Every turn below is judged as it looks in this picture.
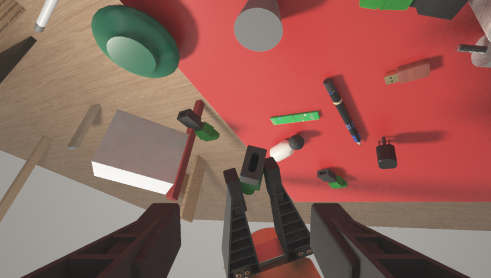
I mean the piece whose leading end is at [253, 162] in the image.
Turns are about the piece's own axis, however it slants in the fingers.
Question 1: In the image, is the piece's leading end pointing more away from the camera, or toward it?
Toward
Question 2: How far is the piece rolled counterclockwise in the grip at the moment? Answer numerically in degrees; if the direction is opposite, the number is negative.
-31
